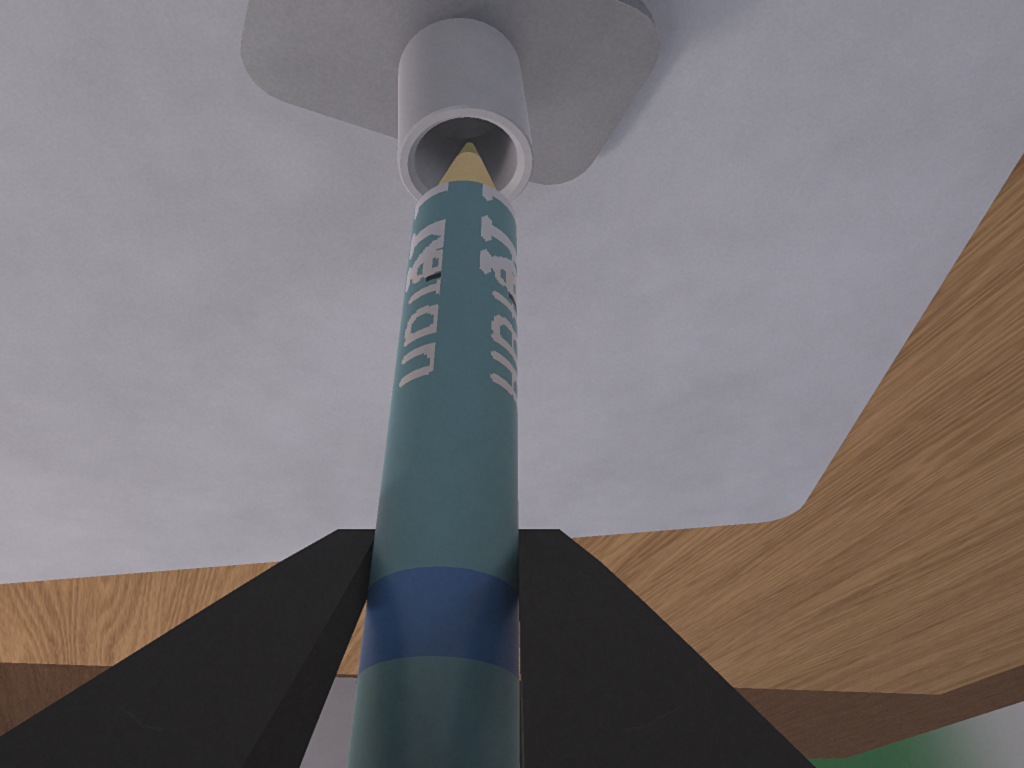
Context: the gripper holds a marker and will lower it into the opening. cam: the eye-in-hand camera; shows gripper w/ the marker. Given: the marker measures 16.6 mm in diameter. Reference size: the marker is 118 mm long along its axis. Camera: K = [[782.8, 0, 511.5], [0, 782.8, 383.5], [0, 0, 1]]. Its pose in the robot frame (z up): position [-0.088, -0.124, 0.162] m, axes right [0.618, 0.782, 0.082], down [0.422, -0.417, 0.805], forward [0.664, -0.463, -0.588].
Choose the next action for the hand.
Tilt the marker's back end 5 degrees to the right and 3 degrees away from the viewer, pivoting on its leading end. Move the marker 12.0 mm away from the viewer. Then guide it straight in.
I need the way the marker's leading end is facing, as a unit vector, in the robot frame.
[0.09, 0.04, -1.00]
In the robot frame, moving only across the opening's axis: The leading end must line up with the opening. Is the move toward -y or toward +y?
-y
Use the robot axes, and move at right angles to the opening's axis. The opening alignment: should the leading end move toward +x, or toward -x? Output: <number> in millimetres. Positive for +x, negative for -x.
9.0
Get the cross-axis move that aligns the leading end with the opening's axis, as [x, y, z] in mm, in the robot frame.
[9.0, -7.9, 0.0]
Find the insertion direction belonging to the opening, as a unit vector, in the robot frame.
[0.00, 0.00, -1.00]
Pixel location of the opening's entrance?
(466, 166)
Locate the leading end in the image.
(469, 146)
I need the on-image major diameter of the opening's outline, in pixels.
104 px
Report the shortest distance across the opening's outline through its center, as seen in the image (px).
84 px
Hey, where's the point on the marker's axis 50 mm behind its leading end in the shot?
(457, 361)
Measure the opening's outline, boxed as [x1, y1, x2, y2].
[414, 121, 518, 206]
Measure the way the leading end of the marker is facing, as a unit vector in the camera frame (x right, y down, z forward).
[0.00, -0.78, 0.62]
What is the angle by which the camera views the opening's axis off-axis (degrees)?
38 degrees
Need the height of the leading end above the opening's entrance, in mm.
9.9 mm
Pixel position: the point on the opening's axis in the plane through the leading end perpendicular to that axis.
(469, 199)
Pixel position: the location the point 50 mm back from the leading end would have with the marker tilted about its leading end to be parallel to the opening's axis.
(487, 370)
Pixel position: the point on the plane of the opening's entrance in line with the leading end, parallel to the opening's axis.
(466, 112)
